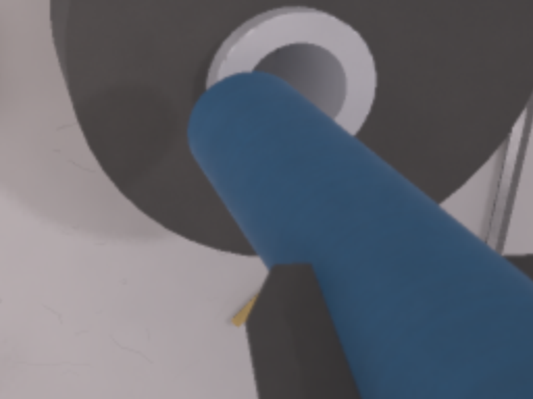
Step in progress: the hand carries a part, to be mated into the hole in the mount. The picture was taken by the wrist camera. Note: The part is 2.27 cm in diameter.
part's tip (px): [246, 127]
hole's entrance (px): [295, 93]
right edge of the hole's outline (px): [346, 92]
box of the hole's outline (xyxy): [243, 42, 346, 141]
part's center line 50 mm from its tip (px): [387, 284]
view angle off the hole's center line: 31°
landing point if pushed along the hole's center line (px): [213, 91]
